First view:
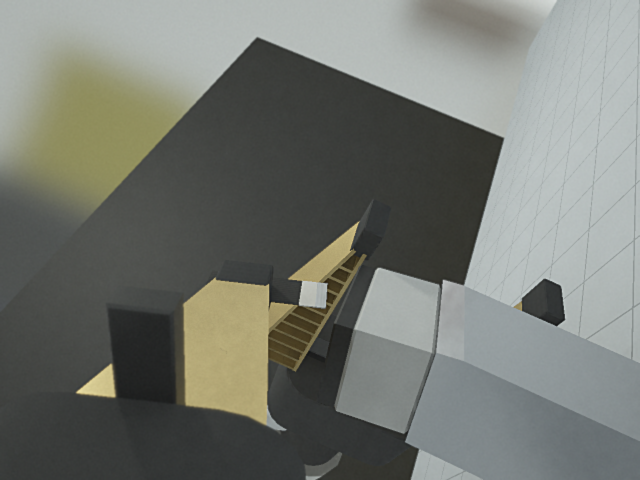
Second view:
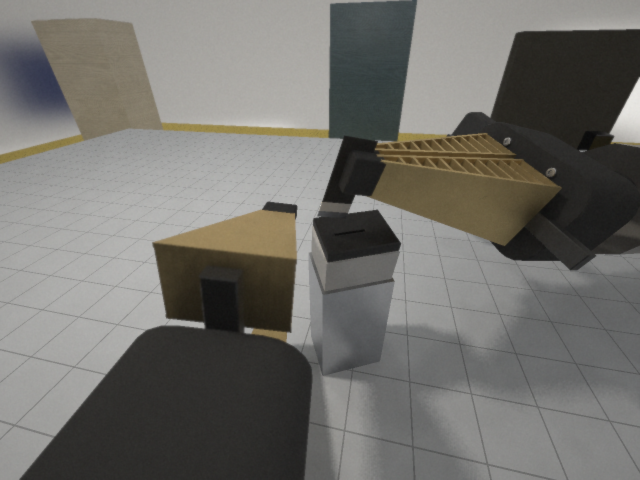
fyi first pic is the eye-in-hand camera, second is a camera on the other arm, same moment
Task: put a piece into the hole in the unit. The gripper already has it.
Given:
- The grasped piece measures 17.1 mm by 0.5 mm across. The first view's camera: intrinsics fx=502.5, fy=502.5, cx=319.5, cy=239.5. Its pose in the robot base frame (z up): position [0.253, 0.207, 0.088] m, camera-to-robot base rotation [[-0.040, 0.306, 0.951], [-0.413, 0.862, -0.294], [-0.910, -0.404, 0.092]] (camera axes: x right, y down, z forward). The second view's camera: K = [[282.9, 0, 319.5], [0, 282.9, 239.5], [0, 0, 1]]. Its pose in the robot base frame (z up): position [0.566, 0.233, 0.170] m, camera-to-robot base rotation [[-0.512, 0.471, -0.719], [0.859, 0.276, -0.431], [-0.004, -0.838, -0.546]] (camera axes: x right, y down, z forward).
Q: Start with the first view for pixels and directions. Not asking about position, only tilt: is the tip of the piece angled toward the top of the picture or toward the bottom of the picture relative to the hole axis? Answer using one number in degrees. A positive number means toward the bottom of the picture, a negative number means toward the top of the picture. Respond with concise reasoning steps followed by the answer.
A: Tip at (326, 295)
30 mm back along its center line: (249, 286)
If it were straight, that would be at (254, 274)
The difference has a component of 13.7 px toward the bottom of the picture
At about 2.58 px/mm, that's 13.7 / 2.58 = 5.3 mm
Its tail end leans asin(5.3 / 30) = 10° that way, so its tip points toward the top of the picture
=> -10

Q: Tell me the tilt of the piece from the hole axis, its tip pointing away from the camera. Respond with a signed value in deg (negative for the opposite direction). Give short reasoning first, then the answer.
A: Tip at (326, 295)
30 mm back along its center line: (249, 286)
If it were straight, that would be at (254, 274)
The difference has a component of 2.9 px nearer to the camera
At about 0.69 px/mm, that's 2.9 / 0.69 = 4.2 mm
Its tail end leans asin(4.2 / 30) = 8° that way, so its tip points further from the camera
=> 8

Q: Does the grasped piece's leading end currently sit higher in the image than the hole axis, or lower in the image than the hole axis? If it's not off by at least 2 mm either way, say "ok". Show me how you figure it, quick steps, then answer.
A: Tip at (326, 295), hole at (340, 326)
Gap along the axis ≈ 9.0 mm
Pushed straight in, it lands at (348, 302)
Its miss has a component of 25.8 px toward the top of the picture
Scale that way ≈ 2.68 px/mm
Offset = 25.8 / 2.68 = 9.6 mm
=> higher

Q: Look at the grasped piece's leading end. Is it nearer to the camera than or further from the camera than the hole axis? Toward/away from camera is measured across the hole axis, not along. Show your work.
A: The first view: tip at (326, 295), hole at (340, 326)
The second view: tip at (331, 217), hole at (350, 232)
Let g be the gap along the axis, d the offset away from the first view's camera, and s the offset downward in the first view
s ≈ -9.6 mm
In the first view it looks 8.5 mm out along the axis: 1.0 g - 0.08 d = 8.5
In the second view it looks -11.4 mm across the axis (right is positive): -0.53 d + 0.85 s = -11.4
Solving: g = 9.0 mm, d = 6.1 mm
=> further
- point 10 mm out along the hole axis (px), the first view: (314, 318)
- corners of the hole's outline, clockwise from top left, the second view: (334, 233), (364, 229), (365, 230), (335, 235)
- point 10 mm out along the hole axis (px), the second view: (352, 218)
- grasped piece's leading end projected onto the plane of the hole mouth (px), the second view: (330, 229)

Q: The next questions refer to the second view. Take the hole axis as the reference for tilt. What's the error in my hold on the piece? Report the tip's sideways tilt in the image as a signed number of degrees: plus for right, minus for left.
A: -13°

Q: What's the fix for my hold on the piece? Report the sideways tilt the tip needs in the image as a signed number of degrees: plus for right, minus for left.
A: 13°
